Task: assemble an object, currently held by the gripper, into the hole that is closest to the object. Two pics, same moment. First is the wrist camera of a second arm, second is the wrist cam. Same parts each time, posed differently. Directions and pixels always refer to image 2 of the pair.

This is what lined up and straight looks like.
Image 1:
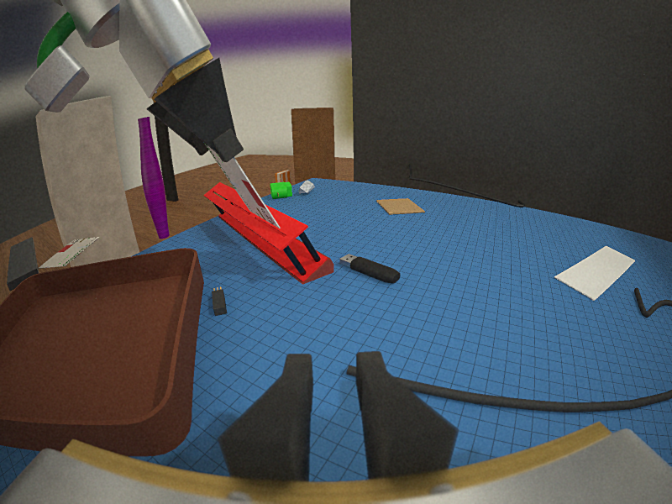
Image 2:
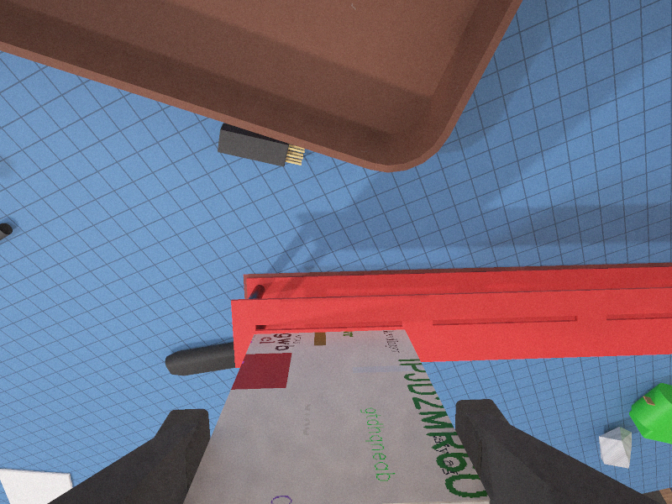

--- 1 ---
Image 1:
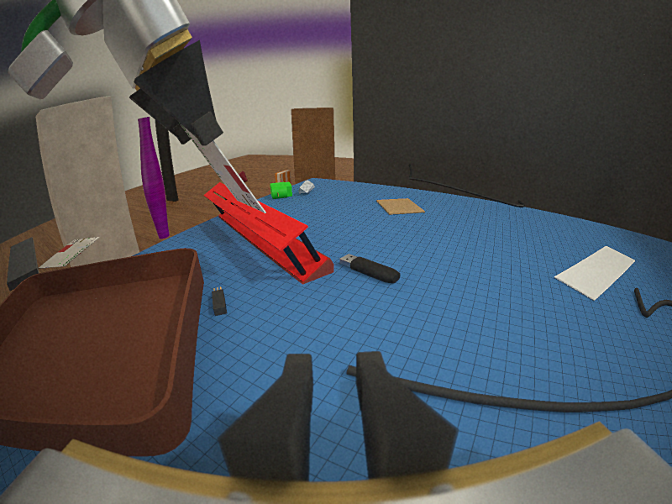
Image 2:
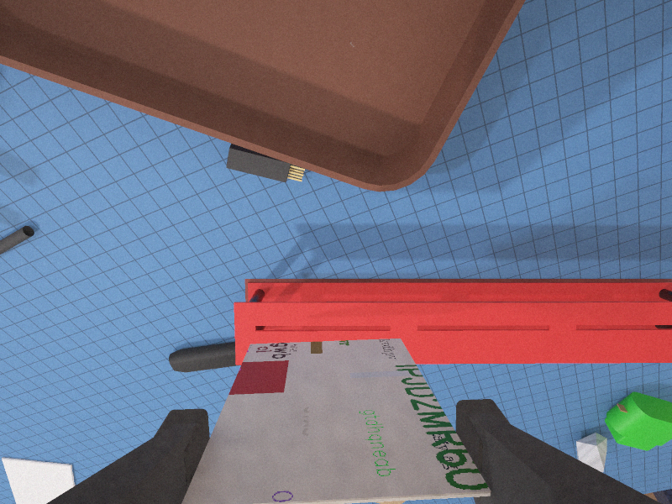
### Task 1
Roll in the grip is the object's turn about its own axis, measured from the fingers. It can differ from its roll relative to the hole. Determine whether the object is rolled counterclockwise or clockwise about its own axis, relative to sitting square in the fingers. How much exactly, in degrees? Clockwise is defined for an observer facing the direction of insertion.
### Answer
0°
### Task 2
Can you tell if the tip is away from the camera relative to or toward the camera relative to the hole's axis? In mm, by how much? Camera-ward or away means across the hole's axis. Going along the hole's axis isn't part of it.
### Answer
toward, 2.8 mm
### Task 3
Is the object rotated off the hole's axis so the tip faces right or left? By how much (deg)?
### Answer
left, 1°
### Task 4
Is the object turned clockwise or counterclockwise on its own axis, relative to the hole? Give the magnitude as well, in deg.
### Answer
counterclockwise, 2°
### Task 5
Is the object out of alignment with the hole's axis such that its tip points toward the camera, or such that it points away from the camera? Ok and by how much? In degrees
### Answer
away, 2°
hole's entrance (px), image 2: (323, 328)
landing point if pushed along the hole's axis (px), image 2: (325, 321)
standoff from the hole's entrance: 22.9 mm
